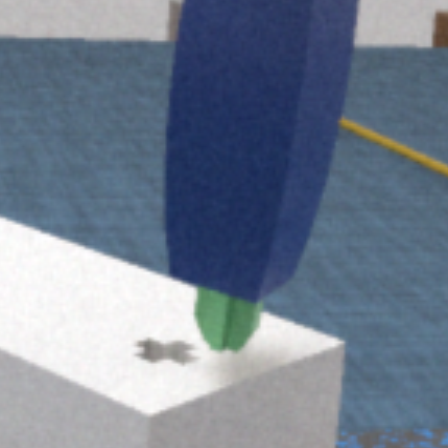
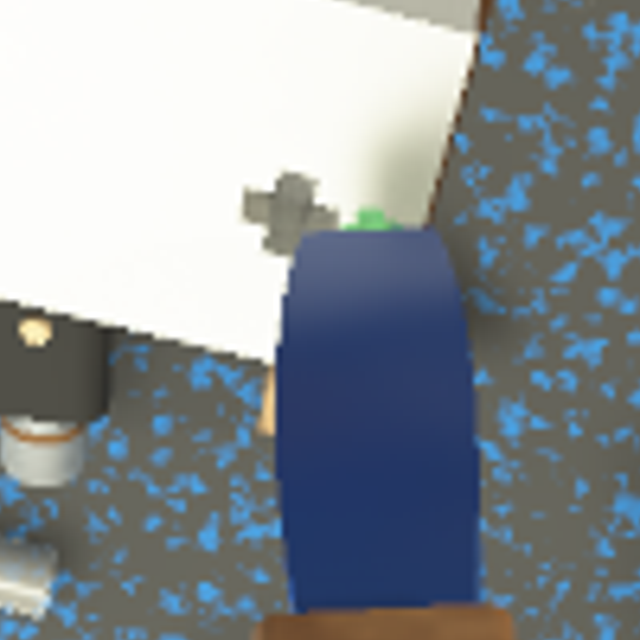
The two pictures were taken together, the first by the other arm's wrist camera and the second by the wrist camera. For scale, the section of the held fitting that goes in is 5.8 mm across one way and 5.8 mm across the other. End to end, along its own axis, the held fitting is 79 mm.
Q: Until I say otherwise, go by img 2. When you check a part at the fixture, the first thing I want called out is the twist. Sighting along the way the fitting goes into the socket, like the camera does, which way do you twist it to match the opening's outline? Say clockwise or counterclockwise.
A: clockwise
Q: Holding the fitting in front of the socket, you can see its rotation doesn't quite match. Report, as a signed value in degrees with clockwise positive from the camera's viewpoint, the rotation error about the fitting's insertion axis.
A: -16 degrees
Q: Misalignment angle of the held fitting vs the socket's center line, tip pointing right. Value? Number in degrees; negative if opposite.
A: -5
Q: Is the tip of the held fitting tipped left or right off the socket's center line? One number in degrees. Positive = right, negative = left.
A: -5
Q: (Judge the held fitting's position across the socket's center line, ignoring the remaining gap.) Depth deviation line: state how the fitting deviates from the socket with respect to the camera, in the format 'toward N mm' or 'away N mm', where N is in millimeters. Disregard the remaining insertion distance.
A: toward 1.1 mm
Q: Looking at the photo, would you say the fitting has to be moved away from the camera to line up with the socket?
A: Yes
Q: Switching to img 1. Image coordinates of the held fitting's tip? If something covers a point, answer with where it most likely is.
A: (222, 345)
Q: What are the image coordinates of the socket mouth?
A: (166, 351)
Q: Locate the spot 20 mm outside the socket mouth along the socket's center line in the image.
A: (180, 141)
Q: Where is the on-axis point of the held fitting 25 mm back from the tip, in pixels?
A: (261, 80)
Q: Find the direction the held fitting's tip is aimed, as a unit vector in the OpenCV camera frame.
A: [-0.11, 0.96, 0.24]
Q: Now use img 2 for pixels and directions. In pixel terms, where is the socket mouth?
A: (289, 215)
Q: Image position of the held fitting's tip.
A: (370, 229)
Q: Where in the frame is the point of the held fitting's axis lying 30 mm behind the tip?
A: (382, 520)
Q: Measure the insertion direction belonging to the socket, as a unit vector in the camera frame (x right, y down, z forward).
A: [0.00, -0.73, 0.68]
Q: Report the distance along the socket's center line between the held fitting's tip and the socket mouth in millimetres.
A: 1.9 mm
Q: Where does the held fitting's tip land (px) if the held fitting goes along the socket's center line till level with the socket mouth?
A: (372, 213)
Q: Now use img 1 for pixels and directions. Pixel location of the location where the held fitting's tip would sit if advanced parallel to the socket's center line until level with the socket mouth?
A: (221, 364)
